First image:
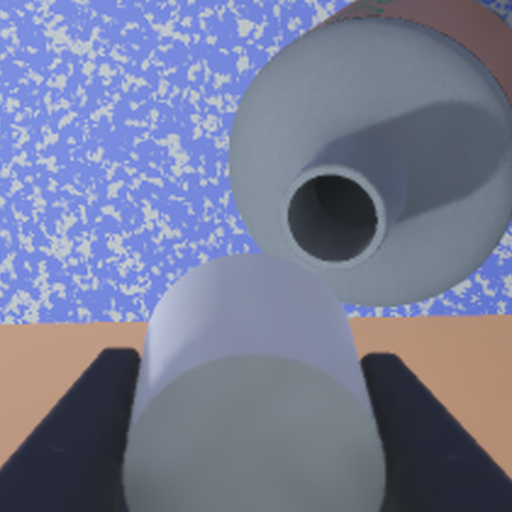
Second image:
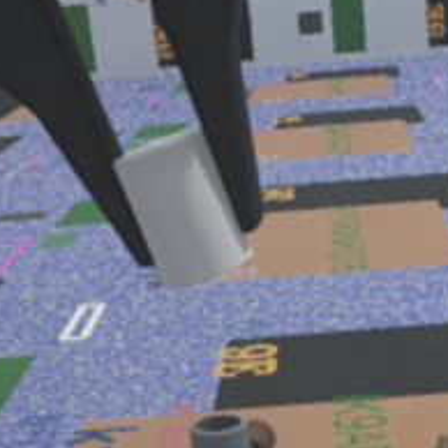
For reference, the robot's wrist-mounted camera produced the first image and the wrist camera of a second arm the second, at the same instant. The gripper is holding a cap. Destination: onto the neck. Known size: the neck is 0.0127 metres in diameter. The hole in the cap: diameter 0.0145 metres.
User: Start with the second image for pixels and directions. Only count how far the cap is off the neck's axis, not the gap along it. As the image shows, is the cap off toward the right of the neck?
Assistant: Yes

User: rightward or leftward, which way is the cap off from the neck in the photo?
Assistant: rightward

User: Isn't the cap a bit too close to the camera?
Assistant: No

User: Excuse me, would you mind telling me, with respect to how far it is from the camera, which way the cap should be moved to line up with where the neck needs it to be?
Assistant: Nearer the camera

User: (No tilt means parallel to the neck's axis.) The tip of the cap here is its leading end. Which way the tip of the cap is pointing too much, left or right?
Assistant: It points too much to the right.

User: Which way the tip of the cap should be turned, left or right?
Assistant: It should be turned to the left.
